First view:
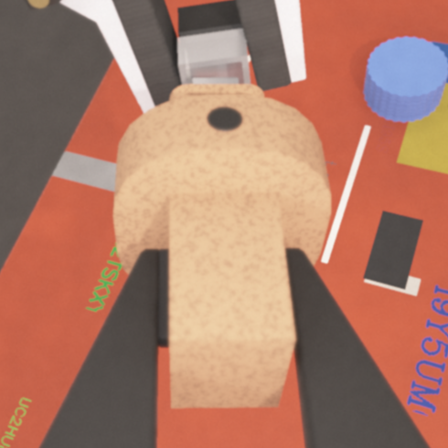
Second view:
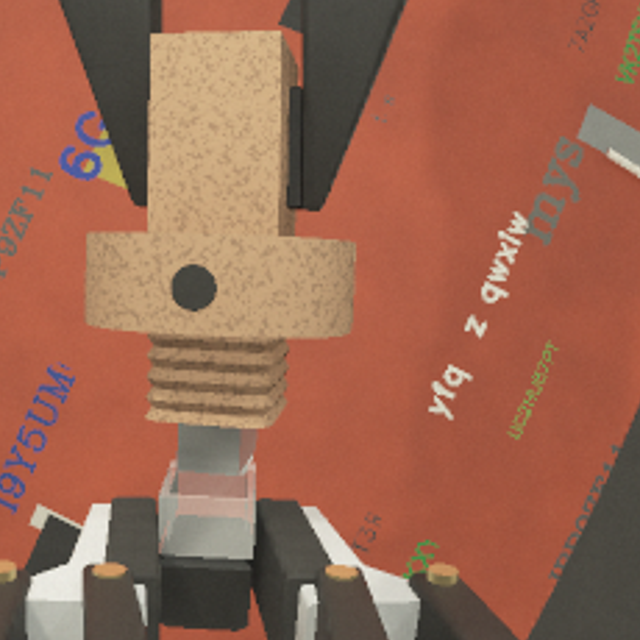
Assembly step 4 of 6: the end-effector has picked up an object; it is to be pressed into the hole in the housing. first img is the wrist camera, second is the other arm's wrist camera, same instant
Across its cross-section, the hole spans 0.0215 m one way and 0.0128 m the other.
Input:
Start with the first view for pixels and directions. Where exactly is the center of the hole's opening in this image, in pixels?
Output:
(219, 101)
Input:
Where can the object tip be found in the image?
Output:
(213, 108)
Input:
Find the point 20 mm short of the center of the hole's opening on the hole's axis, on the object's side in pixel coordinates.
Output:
(222, 161)
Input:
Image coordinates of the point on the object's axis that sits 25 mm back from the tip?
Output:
(218, 187)
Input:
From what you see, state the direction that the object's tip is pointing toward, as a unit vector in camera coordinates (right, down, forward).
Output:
[-0.01, -0.80, 0.60]
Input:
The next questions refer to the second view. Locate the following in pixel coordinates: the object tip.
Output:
(218, 460)
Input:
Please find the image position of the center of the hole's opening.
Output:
(210, 478)
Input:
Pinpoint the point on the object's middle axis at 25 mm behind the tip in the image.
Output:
(224, 314)
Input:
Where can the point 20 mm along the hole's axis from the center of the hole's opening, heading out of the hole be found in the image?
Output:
(215, 364)
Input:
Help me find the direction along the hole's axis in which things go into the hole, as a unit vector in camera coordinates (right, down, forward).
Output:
[-0.02, 0.97, 0.23]
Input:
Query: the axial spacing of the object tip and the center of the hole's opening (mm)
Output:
3.6
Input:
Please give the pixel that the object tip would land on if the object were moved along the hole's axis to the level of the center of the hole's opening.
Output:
(217, 481)
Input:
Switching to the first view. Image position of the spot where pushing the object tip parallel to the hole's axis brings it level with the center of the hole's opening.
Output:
(213, 98)
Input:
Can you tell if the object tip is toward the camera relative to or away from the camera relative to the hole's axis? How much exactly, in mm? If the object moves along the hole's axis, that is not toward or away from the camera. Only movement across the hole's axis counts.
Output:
1.2 mm toward
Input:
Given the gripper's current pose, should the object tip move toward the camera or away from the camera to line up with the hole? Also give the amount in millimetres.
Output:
1.2 mm away
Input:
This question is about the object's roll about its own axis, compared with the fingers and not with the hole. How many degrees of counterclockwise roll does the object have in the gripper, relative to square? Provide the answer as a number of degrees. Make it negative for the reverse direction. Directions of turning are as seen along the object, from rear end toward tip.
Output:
0
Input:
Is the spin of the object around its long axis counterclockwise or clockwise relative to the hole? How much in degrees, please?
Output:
9 deg clockwise
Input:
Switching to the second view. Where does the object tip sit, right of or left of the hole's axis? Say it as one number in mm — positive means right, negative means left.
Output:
+1.2
